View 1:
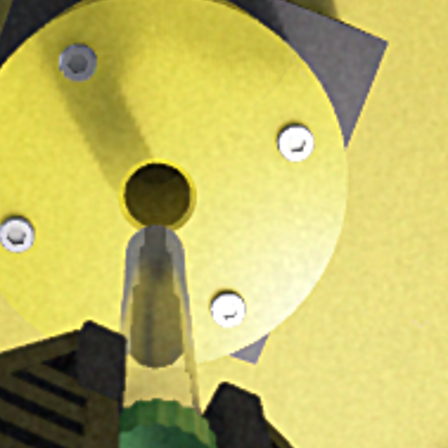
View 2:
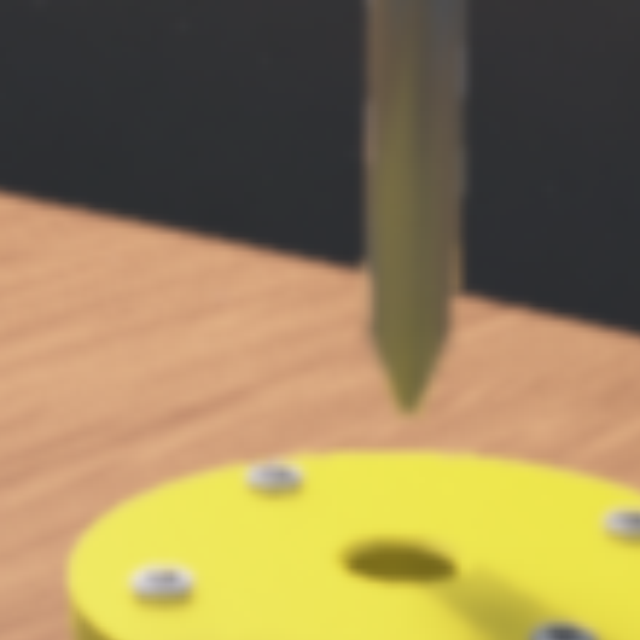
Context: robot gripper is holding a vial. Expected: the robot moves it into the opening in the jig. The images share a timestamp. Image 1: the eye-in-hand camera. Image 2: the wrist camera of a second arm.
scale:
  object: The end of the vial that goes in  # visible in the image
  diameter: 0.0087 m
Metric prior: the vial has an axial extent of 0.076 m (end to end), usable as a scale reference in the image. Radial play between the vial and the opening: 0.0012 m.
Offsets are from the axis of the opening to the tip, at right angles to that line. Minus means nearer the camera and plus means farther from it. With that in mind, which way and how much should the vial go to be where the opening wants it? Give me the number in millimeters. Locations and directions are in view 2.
-3.5 mm
